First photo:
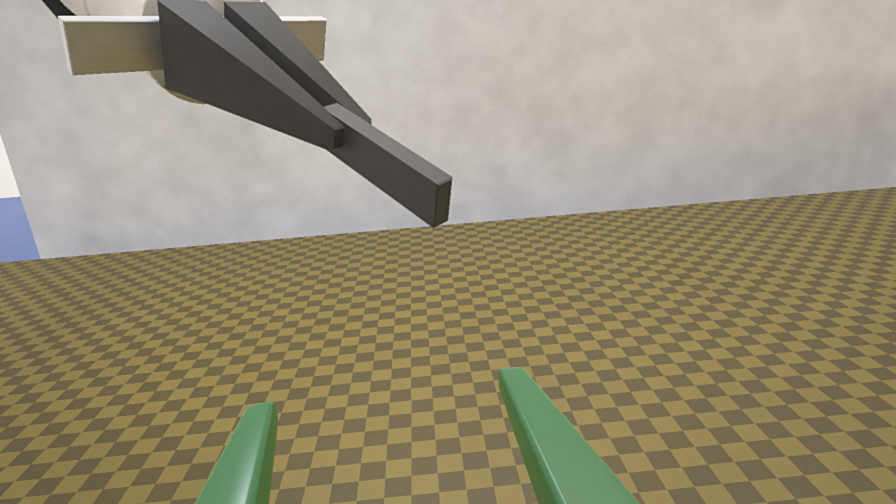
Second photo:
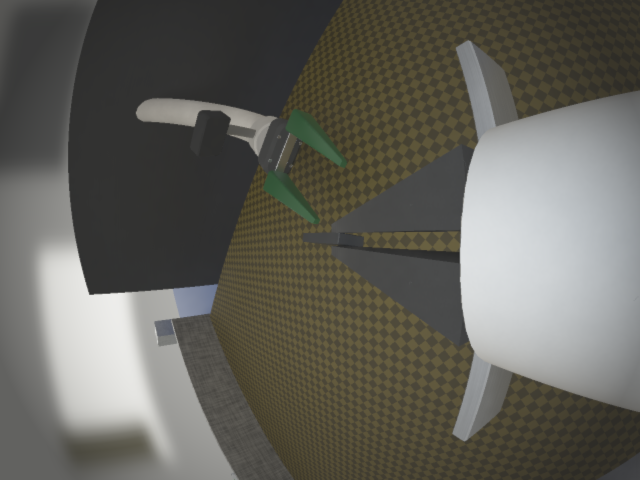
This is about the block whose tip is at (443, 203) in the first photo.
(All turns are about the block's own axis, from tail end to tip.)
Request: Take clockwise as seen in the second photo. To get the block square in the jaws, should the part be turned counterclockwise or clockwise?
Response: Counterclockwise

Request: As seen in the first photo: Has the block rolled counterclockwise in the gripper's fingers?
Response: Yes

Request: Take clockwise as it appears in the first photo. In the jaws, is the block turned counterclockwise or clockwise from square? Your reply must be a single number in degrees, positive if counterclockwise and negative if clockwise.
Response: 9

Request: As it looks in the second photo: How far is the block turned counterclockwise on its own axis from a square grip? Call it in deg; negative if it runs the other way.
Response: -9
